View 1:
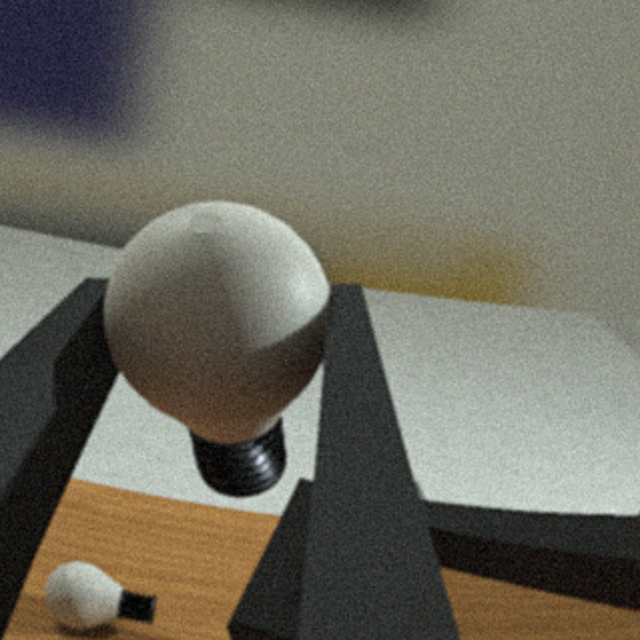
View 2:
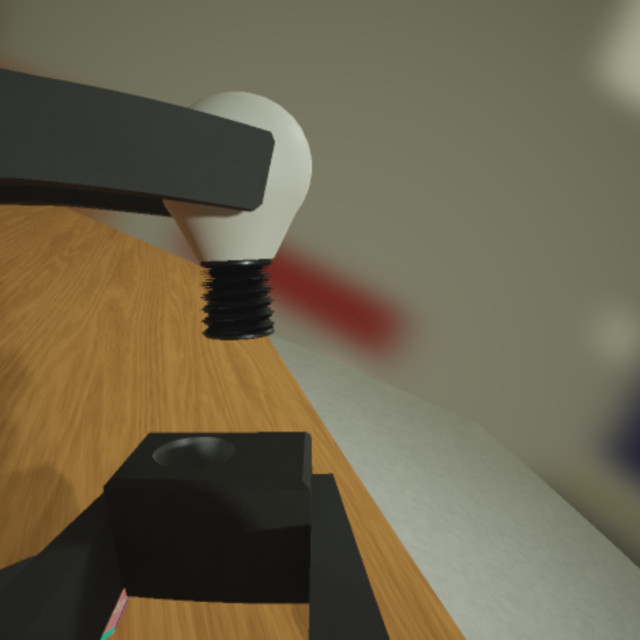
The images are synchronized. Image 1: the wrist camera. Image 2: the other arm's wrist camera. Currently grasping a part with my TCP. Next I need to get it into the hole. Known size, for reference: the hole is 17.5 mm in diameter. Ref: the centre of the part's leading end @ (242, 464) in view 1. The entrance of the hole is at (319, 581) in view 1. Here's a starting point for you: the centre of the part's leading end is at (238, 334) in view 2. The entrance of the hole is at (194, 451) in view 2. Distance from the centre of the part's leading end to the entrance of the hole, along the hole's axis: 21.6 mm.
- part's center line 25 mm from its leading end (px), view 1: (226, 372)
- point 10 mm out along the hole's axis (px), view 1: (317, 557)
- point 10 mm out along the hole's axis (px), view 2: (189, 406)
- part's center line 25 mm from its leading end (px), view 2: (234, 223)
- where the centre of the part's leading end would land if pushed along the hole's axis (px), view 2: (244, 424)
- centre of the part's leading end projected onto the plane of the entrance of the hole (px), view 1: (253, 525)

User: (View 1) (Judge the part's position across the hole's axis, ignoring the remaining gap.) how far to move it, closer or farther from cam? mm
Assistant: closer, 15 mm
